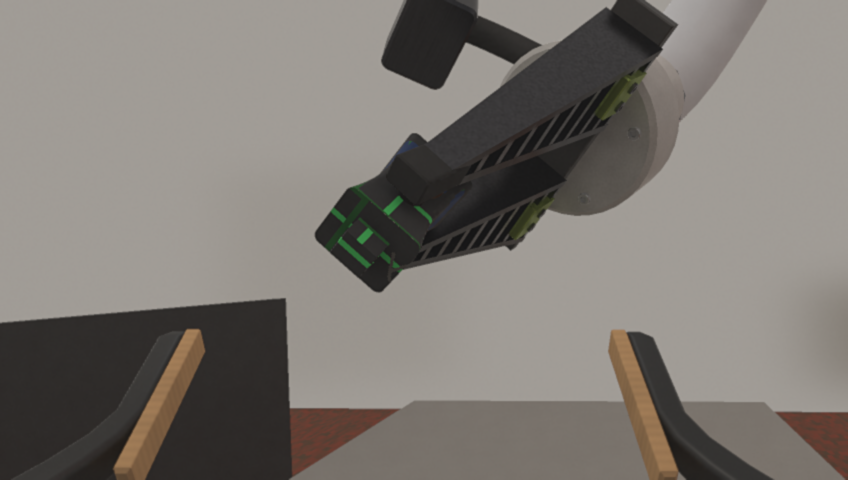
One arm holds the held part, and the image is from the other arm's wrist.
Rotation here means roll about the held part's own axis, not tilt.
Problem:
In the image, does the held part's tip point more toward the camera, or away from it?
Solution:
Toward
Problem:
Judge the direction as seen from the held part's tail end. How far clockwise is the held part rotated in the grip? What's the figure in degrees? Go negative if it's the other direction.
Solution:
-9
